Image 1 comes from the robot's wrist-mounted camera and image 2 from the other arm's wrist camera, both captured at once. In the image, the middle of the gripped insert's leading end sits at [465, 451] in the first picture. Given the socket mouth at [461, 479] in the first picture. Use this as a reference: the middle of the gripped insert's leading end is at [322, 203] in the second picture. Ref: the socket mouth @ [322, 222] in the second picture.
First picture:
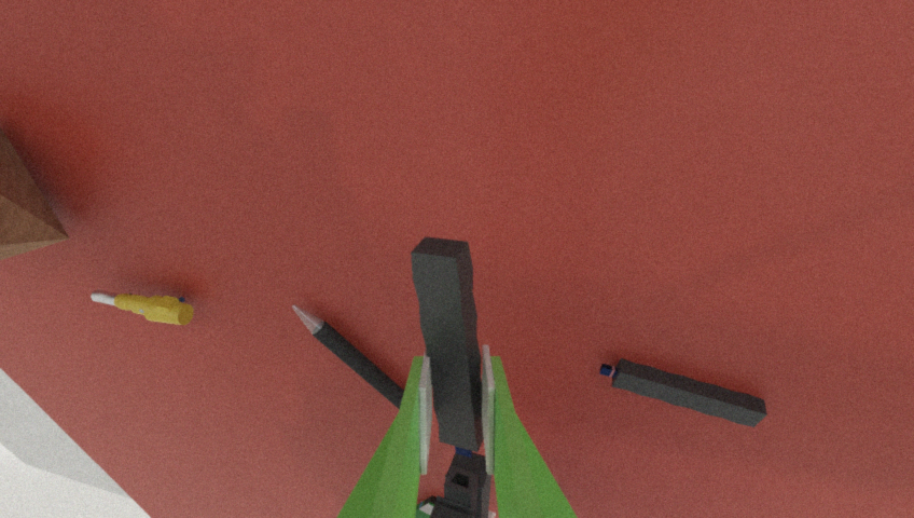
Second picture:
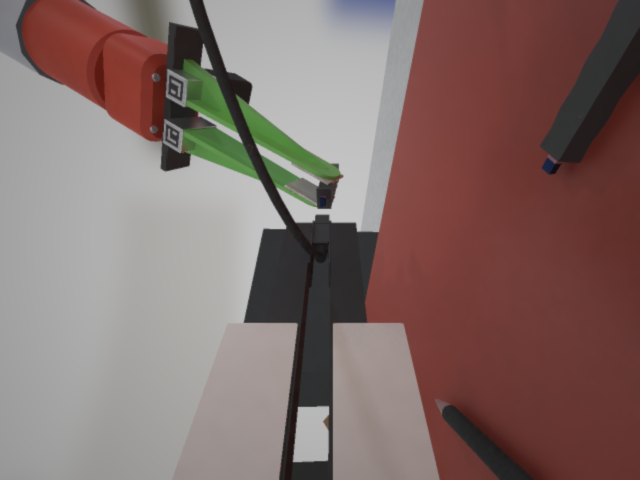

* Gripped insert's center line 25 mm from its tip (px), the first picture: [457, 390]
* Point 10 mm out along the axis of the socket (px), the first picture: [461, 462]
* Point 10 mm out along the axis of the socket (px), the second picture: [323, 212]
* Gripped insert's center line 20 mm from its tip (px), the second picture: [326, 191]
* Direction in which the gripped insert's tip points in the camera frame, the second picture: [-0.09, 0.45, -0.89]
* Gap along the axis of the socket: 18.1 mm
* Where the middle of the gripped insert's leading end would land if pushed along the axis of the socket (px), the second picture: [321, 220]
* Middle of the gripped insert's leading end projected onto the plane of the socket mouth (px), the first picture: [464, 482]

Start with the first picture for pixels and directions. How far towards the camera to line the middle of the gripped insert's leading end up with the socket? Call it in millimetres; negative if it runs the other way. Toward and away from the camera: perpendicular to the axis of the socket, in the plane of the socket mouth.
-1.1

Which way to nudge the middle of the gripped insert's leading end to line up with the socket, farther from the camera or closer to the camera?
Farther

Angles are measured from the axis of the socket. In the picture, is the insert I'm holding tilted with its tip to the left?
No

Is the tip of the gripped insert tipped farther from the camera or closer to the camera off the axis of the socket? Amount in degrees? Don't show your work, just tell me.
7 degrees closer

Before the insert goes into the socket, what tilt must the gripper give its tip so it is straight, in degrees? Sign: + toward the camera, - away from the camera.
-7°

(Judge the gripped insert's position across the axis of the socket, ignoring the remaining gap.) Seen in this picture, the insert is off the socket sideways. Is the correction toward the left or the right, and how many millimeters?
Toward the left, 1.2 mm

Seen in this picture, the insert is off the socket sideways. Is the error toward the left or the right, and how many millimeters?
Toward the right, 1.2 mm

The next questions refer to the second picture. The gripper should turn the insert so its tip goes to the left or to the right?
So the tip goes to the right.

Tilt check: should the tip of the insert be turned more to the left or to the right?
right

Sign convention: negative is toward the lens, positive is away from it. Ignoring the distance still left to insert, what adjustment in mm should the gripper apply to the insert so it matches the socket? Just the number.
1.5

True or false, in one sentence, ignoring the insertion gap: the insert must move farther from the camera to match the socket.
True, it must move farther from the camera.
